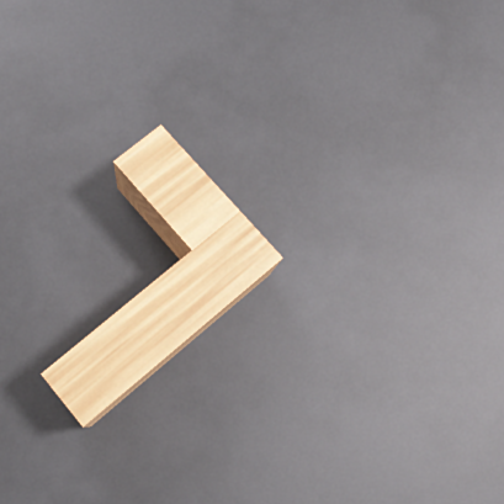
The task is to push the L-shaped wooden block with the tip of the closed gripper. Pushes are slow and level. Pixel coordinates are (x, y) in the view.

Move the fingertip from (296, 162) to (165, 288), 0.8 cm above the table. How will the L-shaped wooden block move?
It slides along with almost no turn.
